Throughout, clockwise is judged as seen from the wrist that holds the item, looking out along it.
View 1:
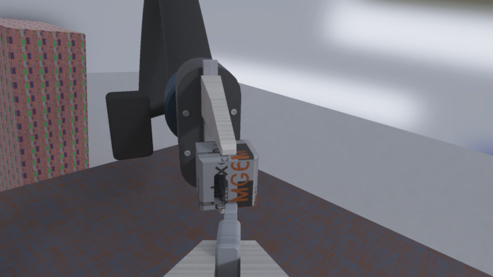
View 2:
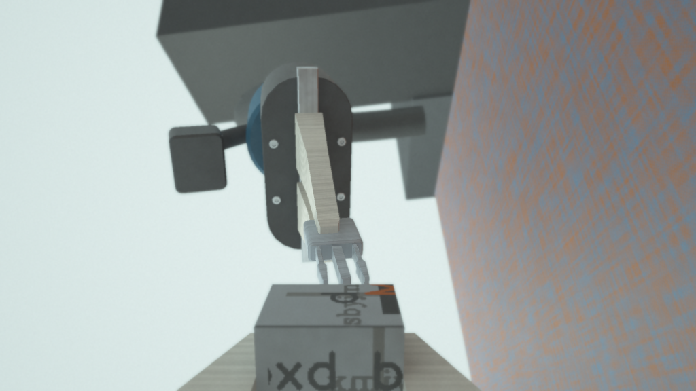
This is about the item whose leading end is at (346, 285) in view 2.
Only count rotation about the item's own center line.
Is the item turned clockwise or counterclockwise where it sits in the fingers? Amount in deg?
0°
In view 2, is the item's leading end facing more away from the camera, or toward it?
Toward
